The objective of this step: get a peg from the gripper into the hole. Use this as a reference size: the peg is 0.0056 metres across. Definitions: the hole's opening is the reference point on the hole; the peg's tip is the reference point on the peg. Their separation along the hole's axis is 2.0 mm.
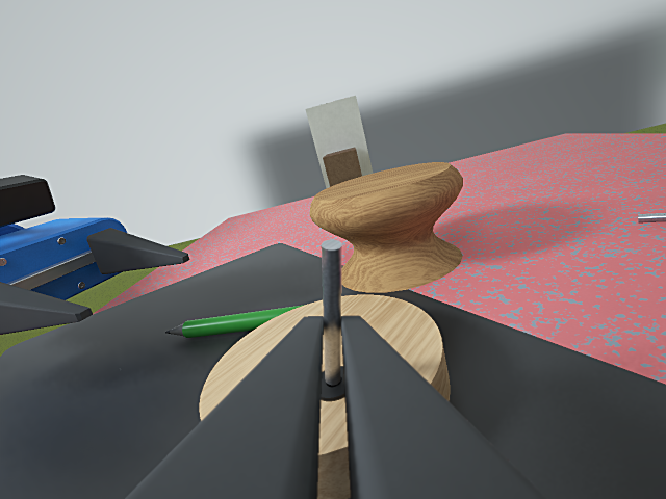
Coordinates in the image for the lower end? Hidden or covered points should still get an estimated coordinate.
(332, 378)
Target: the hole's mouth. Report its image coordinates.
(334, 381)
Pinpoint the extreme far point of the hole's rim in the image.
(332, 376)
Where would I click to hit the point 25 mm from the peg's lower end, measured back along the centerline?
(332, 324)
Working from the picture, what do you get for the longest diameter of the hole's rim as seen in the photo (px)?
17
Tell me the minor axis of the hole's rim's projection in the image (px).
11
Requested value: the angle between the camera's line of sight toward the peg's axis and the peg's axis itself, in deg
38.3
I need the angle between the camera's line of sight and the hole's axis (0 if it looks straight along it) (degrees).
52.8
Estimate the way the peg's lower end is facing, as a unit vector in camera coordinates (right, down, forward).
[0.00, 0.86, 0.52]
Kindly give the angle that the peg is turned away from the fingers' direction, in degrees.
70.2
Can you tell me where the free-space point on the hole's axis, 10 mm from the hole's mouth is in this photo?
(326, 357)
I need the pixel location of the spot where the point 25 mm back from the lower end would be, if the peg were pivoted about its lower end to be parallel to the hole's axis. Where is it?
(313, 316)
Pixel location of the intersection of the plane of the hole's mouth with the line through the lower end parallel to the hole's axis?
(334, 382)
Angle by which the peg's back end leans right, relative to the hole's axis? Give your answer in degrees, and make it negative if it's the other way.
10.9
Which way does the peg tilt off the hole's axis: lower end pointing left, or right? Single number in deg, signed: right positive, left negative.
-10.9
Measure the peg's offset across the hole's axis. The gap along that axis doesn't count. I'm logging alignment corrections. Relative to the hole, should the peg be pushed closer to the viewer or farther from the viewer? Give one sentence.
It should be pushed farther from the viewer.
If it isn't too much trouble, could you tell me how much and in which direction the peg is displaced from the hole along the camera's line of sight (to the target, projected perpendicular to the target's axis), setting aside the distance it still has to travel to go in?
0.9 mm toward the camera
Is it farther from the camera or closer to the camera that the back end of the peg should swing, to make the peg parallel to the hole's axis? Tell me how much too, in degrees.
16.3 degrees farther
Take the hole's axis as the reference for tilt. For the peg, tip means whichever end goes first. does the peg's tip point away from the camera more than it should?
yes
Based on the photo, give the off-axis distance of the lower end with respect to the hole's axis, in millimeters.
0.9
